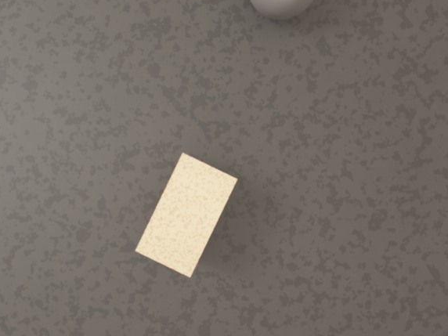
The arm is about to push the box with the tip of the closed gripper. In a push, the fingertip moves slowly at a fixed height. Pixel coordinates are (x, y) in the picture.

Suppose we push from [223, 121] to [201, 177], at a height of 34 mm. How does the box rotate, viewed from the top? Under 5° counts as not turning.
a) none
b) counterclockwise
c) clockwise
a
